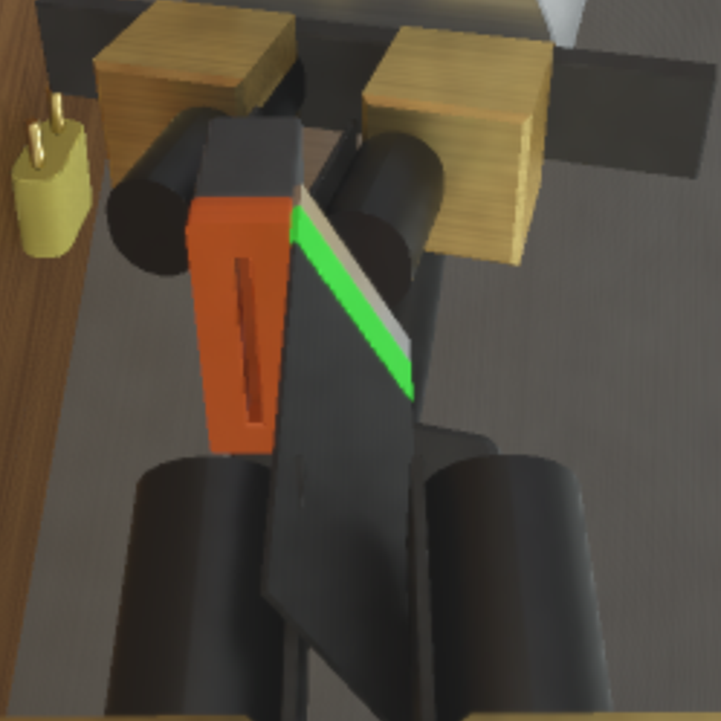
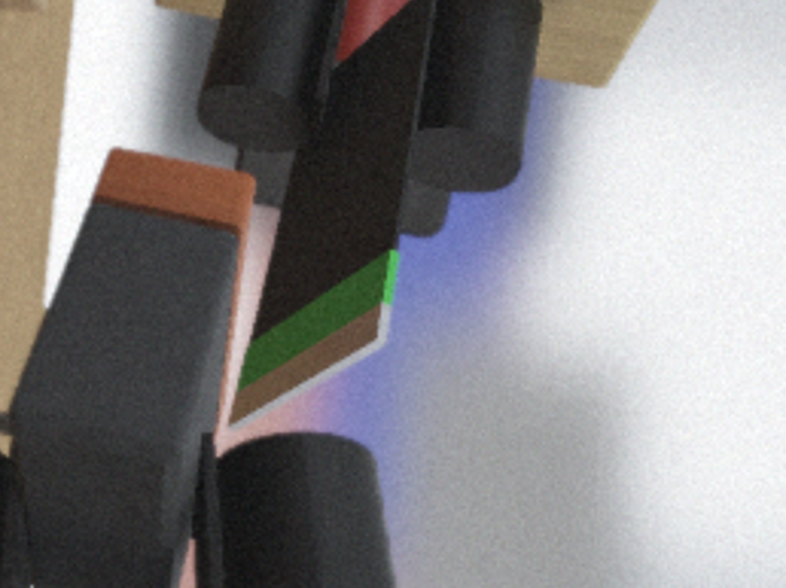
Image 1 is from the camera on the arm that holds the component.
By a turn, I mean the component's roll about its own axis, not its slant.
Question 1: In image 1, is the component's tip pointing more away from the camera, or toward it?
Away

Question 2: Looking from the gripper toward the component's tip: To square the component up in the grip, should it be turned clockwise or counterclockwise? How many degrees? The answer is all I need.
Clockwise, 29 degrees
